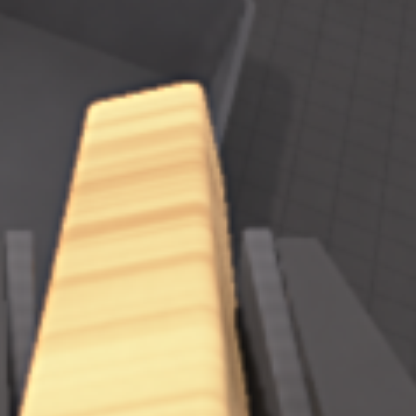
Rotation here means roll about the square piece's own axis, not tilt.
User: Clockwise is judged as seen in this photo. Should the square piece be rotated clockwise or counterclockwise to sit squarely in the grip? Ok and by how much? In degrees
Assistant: Clockwise, 13.6 degrees
